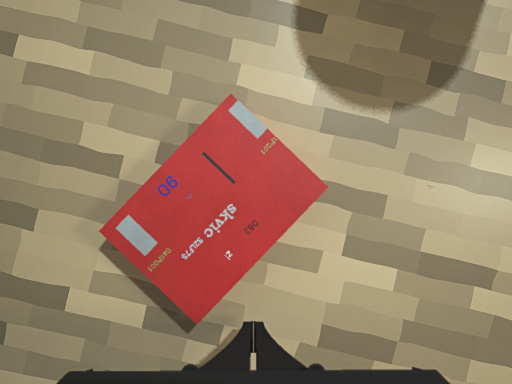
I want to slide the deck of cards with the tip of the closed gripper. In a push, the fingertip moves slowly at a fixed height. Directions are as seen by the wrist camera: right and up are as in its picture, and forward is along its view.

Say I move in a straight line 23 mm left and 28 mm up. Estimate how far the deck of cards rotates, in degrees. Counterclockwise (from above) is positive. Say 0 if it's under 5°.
-17

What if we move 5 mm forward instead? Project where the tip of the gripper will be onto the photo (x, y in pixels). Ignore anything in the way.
[253, 323]

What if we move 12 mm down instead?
[253, 354]

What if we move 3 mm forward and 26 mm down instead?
[253, 380]
